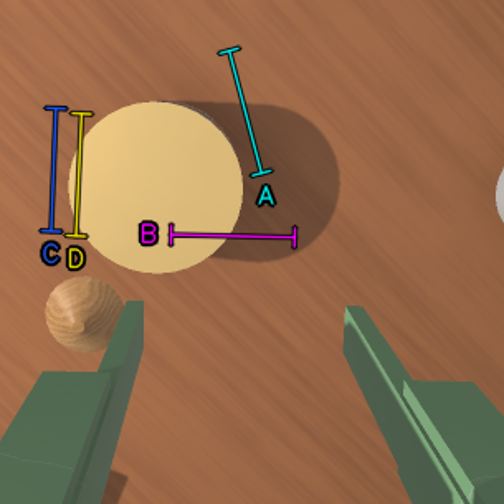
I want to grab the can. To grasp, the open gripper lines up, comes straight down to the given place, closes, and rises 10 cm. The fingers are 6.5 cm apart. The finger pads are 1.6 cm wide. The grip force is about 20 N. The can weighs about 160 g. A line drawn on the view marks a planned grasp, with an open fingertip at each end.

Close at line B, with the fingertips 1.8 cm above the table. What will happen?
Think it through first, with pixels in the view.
Open fingertips: (171, 234) and (294, 237)
Way in: a finger hits the can at (159, 230).
Answer: A finger hits the can on the way in.
